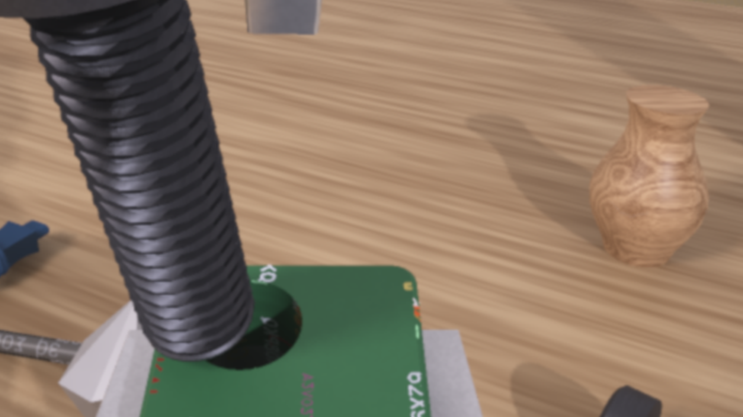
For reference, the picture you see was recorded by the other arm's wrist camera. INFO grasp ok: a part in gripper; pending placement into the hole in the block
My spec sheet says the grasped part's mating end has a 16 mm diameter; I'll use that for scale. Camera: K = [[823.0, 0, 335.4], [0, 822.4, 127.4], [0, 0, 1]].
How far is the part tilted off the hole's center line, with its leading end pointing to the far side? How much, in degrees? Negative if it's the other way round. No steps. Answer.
+5
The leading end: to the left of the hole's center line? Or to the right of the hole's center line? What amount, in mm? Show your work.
Leading end at (199, 315), hole at (244, 322)
Gap along the axis ≈ 3.3 mm
Pushed straight in, it lands at (201, 331)
Its miss has a component of 43.7 px left
Scale that way ≈ 7.05 px/mm
Offset = 43.7 / 7.05 = 6.2 mm
So: 6.2 mm left
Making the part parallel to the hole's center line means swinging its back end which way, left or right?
Right
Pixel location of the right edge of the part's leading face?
(250, 305)
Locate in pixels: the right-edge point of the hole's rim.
(301, 314)
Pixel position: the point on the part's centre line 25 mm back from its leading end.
(163, 192)
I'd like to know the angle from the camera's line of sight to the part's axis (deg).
38
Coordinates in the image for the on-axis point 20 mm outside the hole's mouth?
(235, 220)
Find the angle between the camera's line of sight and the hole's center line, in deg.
41
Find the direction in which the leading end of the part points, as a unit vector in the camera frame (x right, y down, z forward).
[0.07, 0.75, 0.66]
